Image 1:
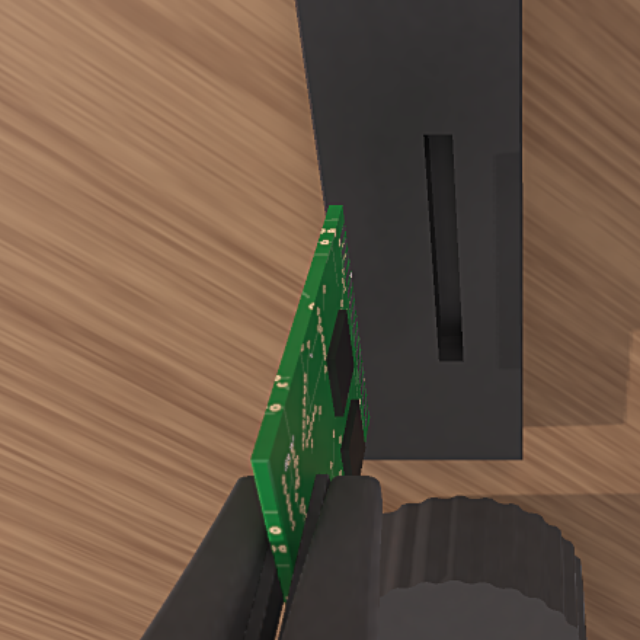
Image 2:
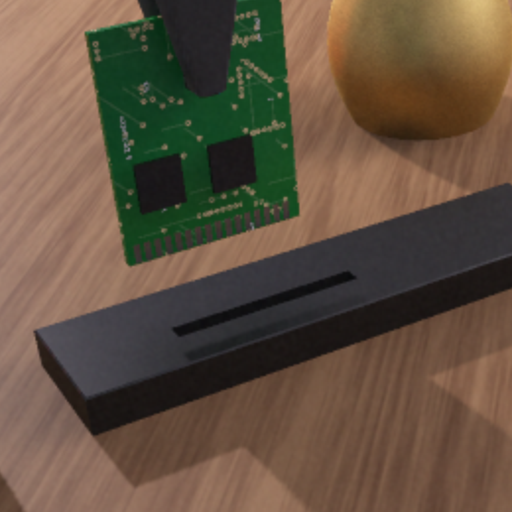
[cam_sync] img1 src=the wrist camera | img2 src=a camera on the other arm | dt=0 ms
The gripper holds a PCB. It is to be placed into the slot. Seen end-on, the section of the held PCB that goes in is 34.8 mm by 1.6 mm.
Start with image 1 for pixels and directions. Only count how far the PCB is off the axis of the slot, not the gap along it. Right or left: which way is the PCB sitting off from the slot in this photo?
left
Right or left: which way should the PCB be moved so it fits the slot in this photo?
right
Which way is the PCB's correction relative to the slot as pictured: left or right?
Right
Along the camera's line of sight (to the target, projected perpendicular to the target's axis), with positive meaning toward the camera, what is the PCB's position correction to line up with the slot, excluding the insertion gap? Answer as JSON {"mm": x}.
{"mm": 6.2}
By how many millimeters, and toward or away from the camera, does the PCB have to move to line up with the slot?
6.2 mm toward the camera.
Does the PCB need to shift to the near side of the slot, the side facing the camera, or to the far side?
near
